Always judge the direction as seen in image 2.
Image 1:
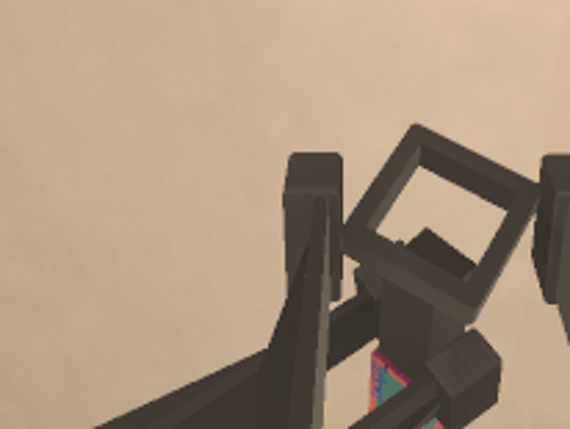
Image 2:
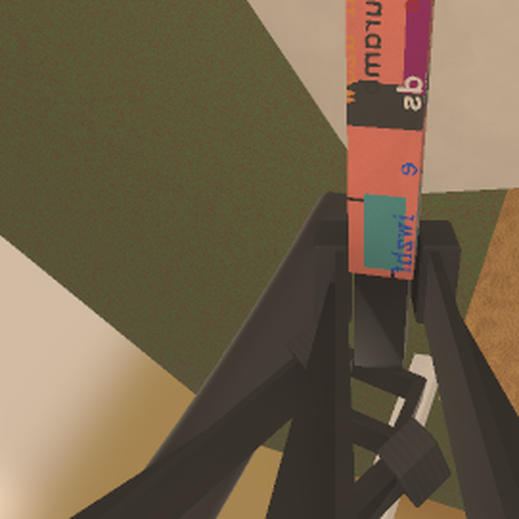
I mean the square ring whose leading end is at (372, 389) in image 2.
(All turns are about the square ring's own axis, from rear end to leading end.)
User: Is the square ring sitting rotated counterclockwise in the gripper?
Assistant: yes
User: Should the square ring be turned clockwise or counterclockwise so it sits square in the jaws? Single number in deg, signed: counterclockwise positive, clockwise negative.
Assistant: -31
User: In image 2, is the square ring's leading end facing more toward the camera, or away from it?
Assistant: toward
